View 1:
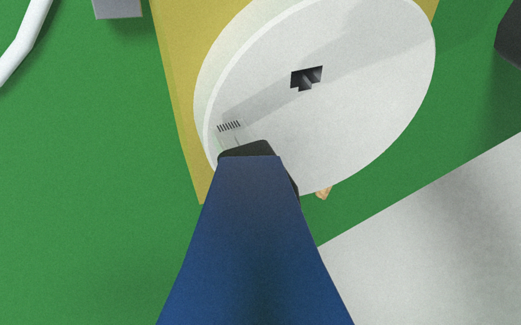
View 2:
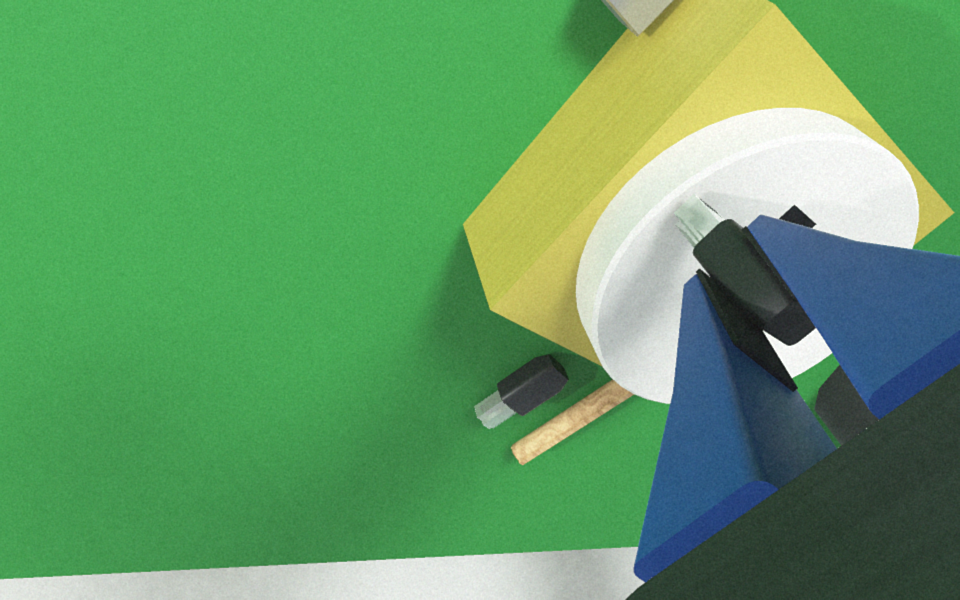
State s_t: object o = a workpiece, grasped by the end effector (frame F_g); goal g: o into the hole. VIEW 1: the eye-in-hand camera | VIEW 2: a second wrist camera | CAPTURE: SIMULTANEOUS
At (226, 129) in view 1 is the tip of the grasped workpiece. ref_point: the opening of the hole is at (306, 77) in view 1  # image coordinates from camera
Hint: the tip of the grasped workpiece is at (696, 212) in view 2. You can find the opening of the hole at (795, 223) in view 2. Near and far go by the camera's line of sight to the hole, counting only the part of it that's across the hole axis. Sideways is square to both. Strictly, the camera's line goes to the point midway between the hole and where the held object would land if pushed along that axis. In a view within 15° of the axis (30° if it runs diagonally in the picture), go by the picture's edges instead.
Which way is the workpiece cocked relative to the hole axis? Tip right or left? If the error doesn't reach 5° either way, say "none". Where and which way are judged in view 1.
none
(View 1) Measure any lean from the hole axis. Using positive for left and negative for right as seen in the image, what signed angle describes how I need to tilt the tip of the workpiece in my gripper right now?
-3°
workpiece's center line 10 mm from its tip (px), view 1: (237, 147)
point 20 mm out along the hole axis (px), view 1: (333, 111)
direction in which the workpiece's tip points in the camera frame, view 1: [-0.41, -0.67, 0.63]
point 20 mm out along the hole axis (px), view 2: (839, 267)
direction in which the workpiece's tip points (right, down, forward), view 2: [-0.24, -0.65, 0.72]
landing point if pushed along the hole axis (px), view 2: (692, 208)
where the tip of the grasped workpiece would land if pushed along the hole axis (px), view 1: (225, 125)
